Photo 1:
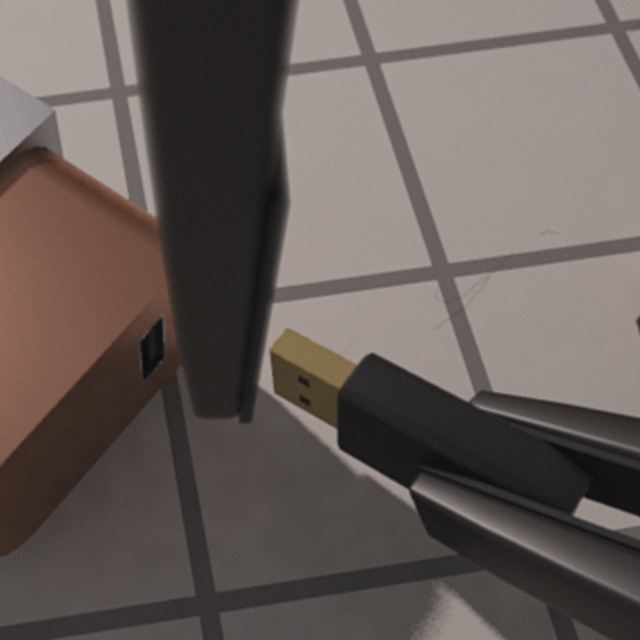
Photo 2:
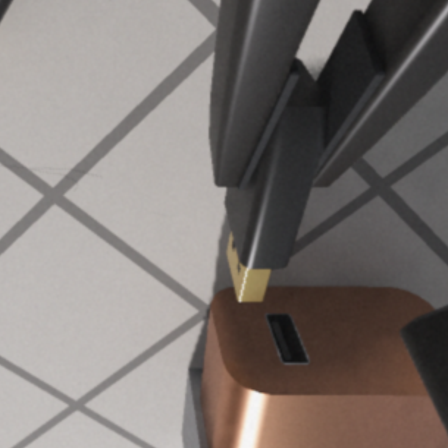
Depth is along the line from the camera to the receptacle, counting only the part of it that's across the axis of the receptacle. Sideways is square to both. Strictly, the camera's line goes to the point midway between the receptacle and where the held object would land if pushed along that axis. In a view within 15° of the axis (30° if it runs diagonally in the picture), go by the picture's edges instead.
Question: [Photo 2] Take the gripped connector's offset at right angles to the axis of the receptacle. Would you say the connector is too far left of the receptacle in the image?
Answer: Yes
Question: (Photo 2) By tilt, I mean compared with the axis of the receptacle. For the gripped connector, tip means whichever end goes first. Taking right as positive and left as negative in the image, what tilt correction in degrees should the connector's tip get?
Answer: 3°
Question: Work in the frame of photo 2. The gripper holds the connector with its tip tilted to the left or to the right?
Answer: The tip is tilted to the left.
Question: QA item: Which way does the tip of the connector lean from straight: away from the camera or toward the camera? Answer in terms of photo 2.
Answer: The tip leans 9° away from the camera.
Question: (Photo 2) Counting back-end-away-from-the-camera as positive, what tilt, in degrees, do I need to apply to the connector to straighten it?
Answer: 9 degrees
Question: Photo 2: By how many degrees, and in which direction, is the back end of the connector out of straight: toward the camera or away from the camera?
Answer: 9°, toward the camera
